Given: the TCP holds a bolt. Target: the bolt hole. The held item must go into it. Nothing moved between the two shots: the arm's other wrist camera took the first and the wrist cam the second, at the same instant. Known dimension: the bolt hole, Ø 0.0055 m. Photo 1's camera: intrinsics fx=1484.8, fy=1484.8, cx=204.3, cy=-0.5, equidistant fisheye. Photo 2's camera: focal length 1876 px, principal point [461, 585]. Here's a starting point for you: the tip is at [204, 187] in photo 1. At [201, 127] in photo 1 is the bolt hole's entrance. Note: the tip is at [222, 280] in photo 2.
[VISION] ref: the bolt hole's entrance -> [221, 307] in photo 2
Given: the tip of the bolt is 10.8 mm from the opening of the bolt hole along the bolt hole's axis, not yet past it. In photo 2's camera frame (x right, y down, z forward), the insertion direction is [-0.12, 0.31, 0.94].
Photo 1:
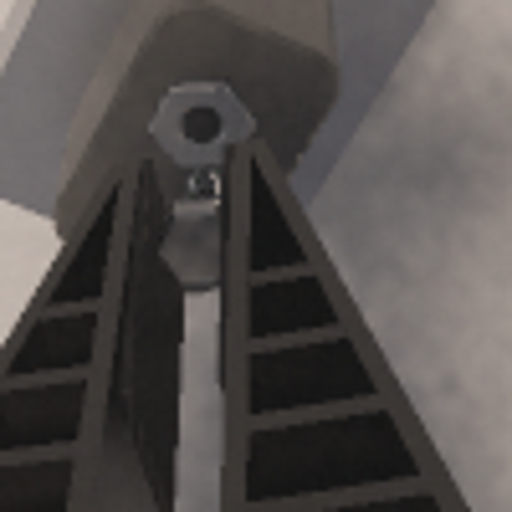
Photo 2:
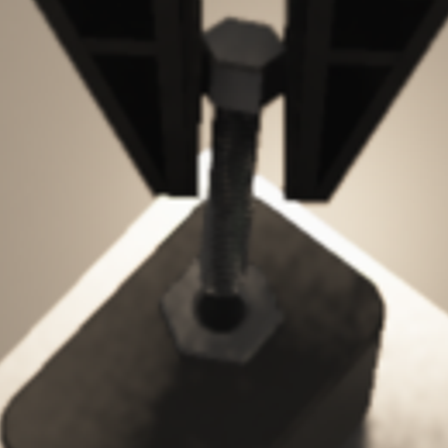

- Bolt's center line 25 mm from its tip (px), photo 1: [198, 237]
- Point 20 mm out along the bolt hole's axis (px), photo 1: [198, 215]
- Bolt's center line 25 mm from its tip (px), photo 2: [240, 82]
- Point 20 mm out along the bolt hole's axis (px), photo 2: [220, 217]
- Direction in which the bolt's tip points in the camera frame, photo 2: [-0.17, 0.62, 0.77]
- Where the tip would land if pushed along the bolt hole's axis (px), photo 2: [222, 325]
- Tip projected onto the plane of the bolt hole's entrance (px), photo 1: [206, 142]
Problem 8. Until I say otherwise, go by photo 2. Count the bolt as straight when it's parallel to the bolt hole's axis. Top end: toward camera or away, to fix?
toward
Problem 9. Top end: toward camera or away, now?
away
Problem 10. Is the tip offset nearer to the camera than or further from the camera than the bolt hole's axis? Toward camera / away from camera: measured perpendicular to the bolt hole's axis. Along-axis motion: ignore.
Nearer
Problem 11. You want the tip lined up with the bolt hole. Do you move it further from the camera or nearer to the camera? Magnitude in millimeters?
Further, 2.2 mm
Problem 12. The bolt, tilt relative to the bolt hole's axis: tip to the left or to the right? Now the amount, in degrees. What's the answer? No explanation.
Left, 4 degrees
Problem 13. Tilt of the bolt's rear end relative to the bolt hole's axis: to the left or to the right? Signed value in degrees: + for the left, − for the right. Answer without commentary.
-4
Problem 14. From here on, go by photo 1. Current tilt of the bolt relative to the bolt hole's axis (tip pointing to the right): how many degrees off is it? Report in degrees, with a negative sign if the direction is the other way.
+1
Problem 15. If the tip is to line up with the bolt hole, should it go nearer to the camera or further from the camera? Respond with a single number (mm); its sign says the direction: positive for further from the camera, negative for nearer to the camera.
-2.1
